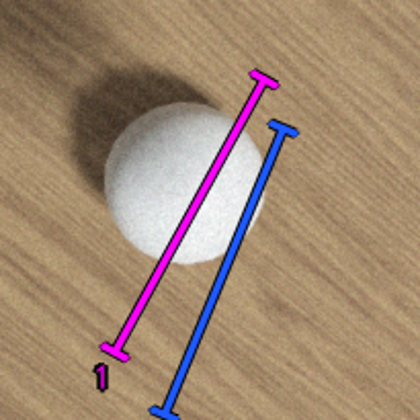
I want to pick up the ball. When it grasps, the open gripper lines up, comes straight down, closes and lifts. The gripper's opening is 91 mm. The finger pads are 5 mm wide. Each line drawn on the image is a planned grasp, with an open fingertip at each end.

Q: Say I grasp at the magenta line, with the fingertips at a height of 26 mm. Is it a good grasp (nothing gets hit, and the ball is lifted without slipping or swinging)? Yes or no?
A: Yes
